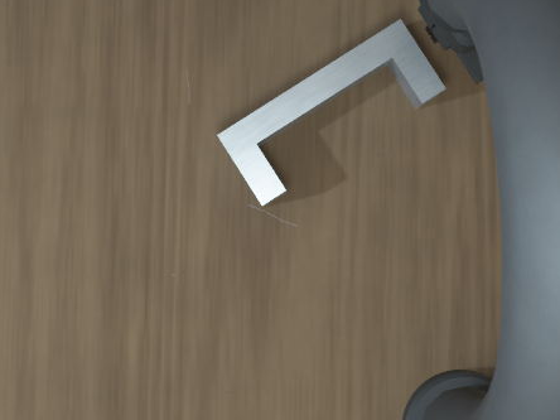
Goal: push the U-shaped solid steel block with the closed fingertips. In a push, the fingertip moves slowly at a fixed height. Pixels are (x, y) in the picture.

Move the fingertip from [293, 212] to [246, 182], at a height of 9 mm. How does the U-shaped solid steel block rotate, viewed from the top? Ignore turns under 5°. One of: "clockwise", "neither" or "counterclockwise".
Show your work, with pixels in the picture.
In the picture, it goes mostly left.
The center of mass is at [323, 103].
The push's line passes below the center of mass.
Pushing left, below the center of mass, turns it clockwise.
Answer: clockwise
